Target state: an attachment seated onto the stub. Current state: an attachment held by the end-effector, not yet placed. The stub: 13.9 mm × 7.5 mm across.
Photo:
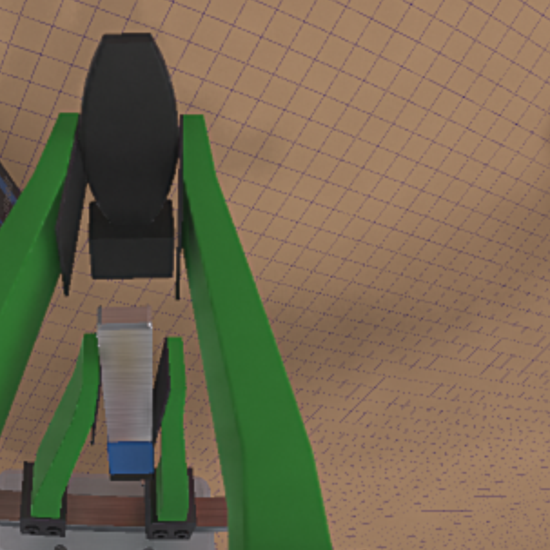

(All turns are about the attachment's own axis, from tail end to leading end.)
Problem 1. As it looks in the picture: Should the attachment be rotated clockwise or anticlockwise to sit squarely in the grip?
clockwise
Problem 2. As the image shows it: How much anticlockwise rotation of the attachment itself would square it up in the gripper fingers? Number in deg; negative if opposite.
-4.5
